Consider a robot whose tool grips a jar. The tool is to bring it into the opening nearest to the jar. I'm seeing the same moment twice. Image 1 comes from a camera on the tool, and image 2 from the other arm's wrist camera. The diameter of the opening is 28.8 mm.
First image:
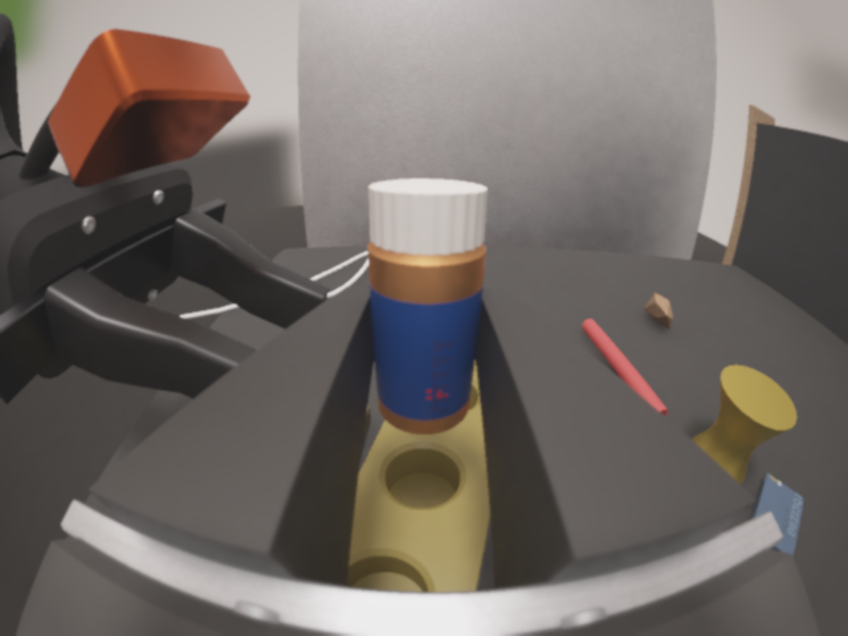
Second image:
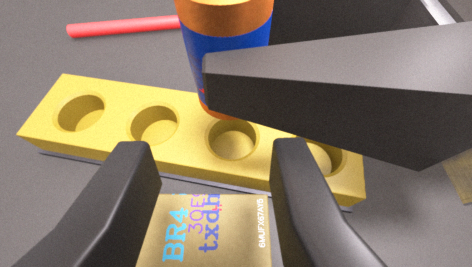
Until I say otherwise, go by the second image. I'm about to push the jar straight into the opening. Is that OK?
Yes. It's lined up and straight, so slide it straight in.
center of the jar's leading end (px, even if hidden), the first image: (423, 405)
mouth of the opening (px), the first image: (422, 473)
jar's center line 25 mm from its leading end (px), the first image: (425, 336)
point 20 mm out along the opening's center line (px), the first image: (423, 439)
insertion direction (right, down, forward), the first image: [-0.01, 0.87, 0.49]
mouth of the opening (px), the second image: (232, 135)
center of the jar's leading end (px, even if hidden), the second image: (230, 97)
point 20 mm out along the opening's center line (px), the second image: (231, 116)
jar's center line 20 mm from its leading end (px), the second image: (228, 63)
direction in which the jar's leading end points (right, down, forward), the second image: [0.01, 0.49, 0.87]
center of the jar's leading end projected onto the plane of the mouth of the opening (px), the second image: (232, 135)
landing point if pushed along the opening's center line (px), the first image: (422, 473)
